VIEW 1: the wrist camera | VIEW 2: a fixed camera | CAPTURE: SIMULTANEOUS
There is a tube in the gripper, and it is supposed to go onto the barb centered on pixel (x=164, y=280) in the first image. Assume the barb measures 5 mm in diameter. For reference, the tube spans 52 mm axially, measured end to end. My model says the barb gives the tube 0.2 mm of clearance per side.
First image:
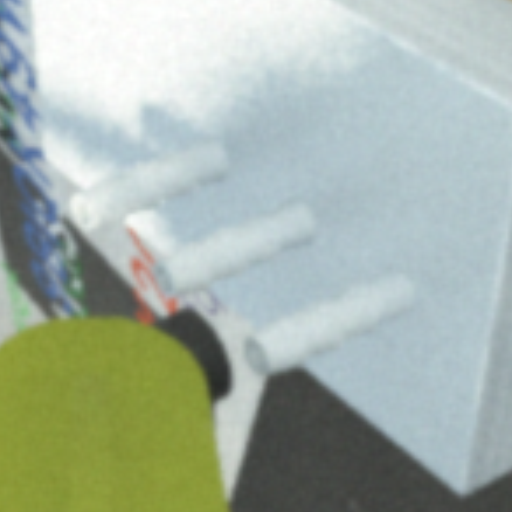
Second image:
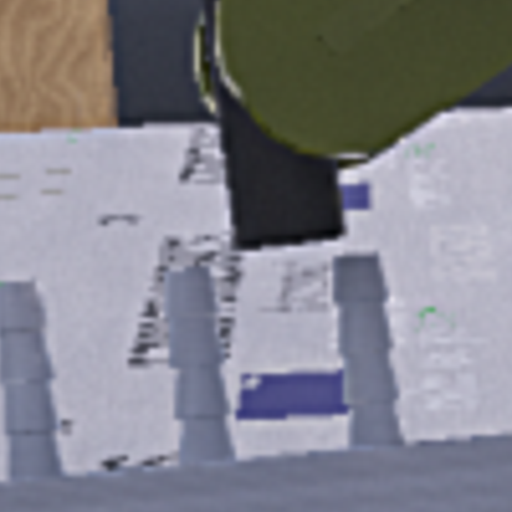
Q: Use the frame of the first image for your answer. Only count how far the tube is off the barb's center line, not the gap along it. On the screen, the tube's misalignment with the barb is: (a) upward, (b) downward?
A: (b) downward
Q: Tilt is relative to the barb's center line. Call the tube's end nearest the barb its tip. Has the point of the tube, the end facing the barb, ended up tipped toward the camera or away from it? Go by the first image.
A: Toward the camera
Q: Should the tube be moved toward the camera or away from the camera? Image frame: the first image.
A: away from the camera
